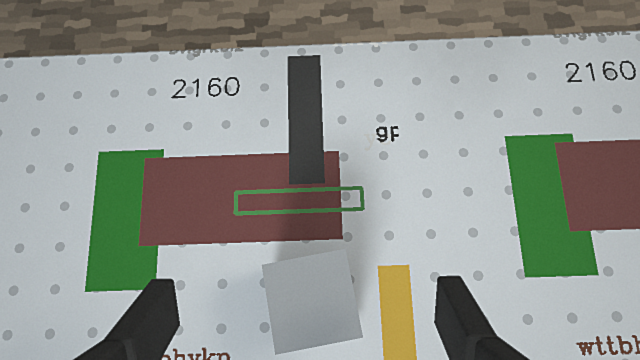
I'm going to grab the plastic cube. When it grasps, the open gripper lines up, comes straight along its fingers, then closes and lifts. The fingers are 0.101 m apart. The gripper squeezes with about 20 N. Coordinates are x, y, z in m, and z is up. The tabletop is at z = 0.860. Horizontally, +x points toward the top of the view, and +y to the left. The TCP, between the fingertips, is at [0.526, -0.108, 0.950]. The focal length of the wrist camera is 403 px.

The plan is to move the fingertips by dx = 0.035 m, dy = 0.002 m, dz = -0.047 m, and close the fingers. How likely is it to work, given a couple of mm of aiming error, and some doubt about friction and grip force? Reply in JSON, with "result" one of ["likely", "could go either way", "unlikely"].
{"result": "unlikely"}
